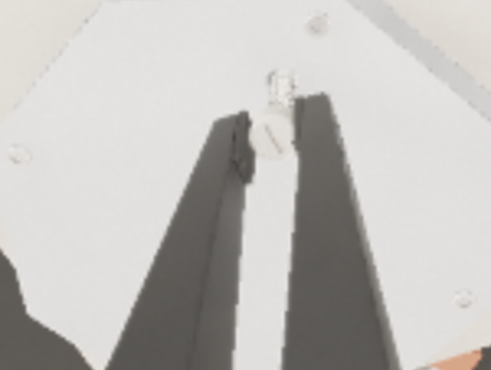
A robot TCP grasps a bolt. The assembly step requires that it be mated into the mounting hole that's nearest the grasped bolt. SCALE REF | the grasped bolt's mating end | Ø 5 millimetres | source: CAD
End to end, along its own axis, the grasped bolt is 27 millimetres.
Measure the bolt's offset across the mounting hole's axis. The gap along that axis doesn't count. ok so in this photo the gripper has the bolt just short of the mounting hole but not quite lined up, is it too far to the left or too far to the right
too far to the right
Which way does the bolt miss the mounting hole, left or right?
right
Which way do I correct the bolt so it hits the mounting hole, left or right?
left
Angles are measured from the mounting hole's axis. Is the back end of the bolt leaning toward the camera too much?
Yes
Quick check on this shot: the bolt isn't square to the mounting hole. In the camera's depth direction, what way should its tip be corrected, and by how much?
Toward the camera, 2°
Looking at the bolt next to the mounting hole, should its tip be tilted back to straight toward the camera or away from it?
Its tip should be tilted back toward the camera.
